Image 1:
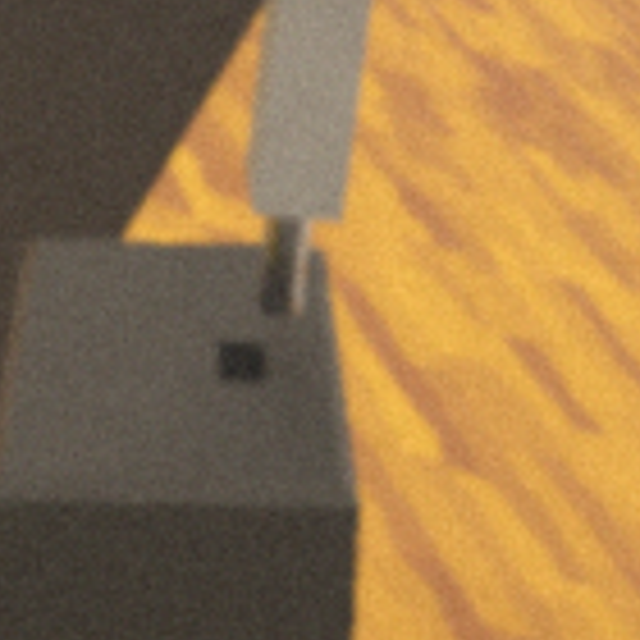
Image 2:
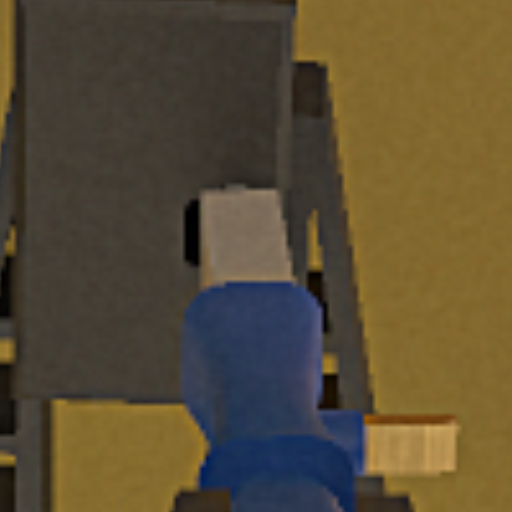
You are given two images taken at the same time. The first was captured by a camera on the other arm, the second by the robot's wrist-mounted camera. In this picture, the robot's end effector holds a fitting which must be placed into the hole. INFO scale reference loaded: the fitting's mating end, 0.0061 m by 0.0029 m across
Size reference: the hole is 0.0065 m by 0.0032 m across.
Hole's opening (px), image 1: [241, 359]
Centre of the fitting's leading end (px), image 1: [277, 302]
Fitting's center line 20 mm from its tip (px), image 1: [313, 30]
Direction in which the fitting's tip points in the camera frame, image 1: [-0.12, 0.97, 0.20]
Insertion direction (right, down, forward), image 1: [-0.02, 0.96, 0.29]
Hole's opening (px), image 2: [203, 235]
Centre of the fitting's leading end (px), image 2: [232, 216]
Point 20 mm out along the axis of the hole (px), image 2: [190, 364]
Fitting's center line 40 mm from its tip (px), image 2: [266, 457]
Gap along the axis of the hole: 3 mm
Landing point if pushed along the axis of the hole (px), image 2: [233, 199]
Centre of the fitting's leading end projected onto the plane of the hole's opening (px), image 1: [276, 338]
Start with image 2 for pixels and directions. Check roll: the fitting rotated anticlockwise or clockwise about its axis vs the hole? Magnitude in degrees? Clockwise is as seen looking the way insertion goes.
Anticlockwise, 1°
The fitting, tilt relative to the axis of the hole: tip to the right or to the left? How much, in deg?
Left, 5°
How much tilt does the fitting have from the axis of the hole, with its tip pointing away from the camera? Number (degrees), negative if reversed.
+6
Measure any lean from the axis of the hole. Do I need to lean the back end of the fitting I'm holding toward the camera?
No.
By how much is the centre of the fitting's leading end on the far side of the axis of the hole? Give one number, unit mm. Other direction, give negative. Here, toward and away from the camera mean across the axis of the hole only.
-4
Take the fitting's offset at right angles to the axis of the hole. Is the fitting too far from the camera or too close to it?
Too close to the camera, by 4 mm.
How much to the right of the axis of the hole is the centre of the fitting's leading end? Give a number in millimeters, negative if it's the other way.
+2
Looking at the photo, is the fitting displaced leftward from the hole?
No
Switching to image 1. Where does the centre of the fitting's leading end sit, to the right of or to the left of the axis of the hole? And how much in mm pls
Right, 2 mm
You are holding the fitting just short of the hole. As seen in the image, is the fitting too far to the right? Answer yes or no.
Yes
